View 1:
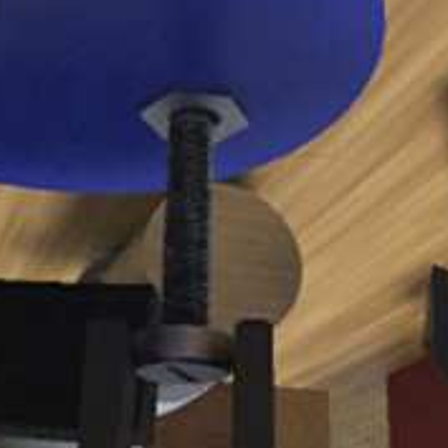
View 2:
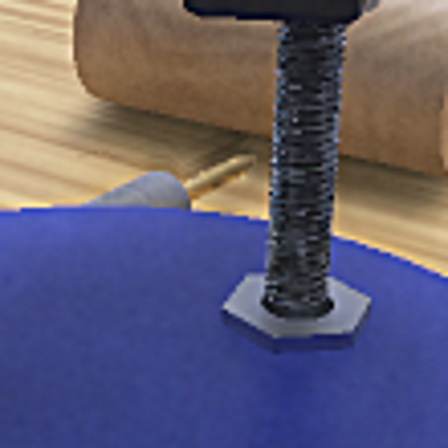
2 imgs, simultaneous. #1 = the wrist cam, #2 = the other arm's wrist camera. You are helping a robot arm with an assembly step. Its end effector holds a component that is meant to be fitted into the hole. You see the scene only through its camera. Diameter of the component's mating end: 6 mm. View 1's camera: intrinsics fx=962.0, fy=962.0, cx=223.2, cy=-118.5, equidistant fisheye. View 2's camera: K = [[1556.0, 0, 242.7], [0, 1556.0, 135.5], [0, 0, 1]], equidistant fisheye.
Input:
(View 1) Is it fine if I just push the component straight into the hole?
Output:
Yes. It's lined up and straight, so slide it straight in.
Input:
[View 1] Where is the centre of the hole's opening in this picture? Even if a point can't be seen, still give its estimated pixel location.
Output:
(194, 119)
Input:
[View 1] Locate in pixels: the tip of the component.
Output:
(191, 125)
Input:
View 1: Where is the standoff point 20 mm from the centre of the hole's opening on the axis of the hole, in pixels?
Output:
(188, 265)
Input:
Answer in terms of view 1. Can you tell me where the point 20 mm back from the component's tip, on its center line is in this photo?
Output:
(186, 272)
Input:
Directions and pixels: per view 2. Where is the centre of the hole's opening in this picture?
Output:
(297, 303)
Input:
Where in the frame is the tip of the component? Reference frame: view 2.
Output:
(295, 294)
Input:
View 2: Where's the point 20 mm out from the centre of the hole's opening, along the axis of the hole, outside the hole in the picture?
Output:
(310, 99)
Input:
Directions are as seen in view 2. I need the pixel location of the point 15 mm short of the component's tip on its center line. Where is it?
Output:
(305, 142)
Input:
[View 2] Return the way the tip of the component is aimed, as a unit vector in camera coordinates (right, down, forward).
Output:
[-0.04, 0.93, 0.36]
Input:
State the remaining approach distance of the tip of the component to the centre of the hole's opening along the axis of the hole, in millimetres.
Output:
1.1 mm
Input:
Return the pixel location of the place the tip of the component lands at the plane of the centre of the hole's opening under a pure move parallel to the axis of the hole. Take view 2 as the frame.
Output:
(295, 304)
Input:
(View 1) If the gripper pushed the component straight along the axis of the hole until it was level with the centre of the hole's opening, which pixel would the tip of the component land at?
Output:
(192, 118)
